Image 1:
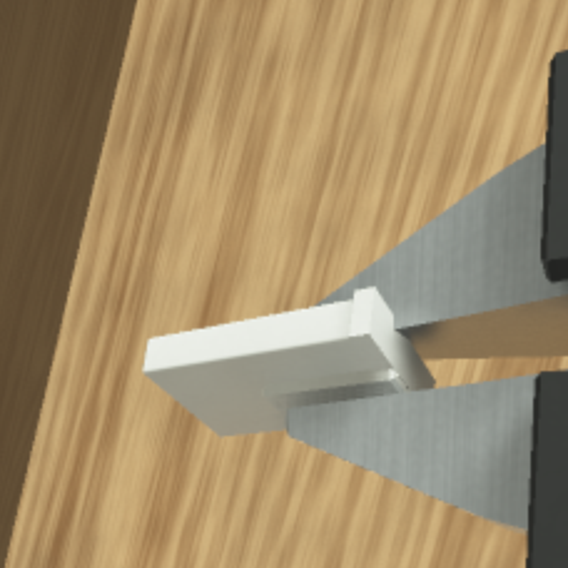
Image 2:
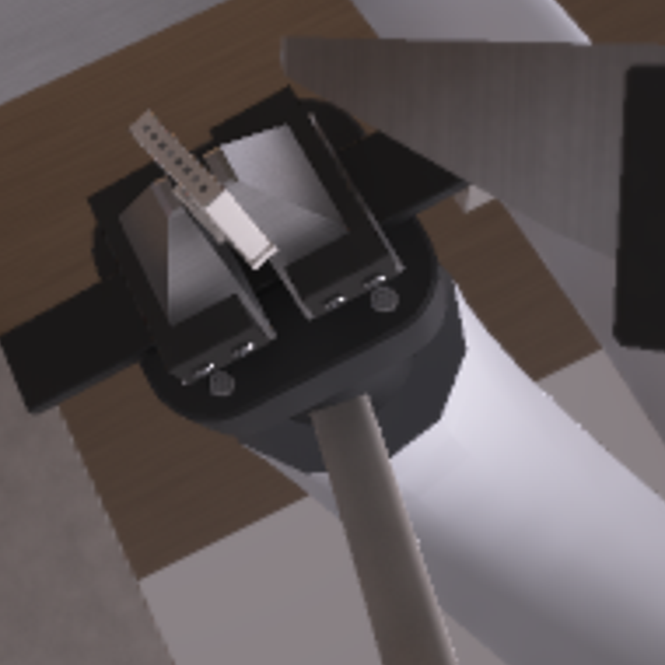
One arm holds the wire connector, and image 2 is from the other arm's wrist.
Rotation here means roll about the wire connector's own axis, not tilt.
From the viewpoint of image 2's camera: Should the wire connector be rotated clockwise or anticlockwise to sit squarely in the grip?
Clockwise
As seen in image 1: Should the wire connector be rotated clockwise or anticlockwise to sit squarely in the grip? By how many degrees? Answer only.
Anticlockwise, 14.9°
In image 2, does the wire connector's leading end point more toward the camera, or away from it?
Toward
